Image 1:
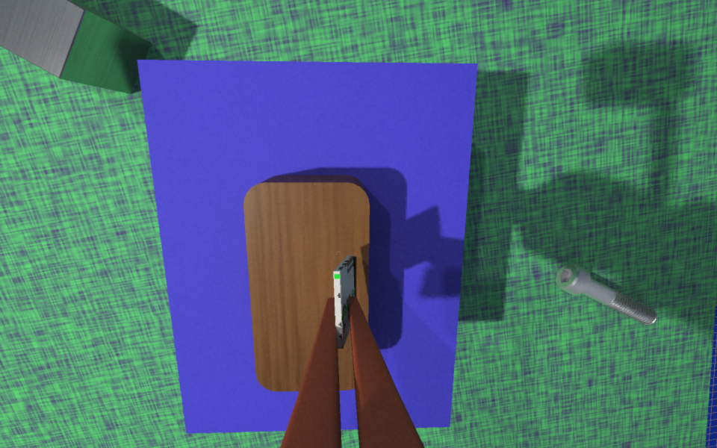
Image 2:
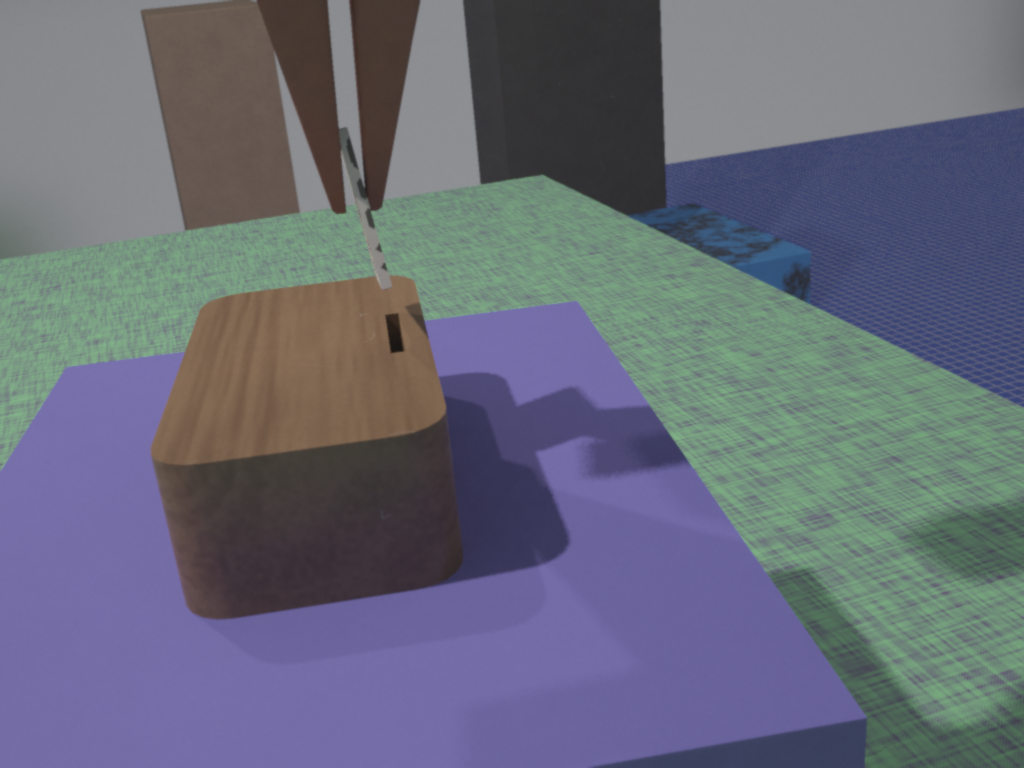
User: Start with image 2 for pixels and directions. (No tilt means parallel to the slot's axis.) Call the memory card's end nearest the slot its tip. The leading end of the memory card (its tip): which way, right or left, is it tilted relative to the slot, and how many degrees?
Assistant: Right, 8.2°
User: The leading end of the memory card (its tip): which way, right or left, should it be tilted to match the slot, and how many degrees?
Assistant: Left, 8.2°
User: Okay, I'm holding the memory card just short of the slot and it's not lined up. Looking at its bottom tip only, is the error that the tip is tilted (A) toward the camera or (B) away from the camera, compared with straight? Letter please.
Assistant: A
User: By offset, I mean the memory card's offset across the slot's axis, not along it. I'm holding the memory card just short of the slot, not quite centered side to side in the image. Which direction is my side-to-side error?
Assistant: Leftward.
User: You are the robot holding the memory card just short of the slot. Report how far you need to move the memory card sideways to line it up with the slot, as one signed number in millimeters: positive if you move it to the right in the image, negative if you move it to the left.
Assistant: +0.8 mm
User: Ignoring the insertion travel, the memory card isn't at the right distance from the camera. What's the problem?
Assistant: It's too far from the camera.
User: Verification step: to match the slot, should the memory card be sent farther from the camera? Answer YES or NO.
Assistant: NO
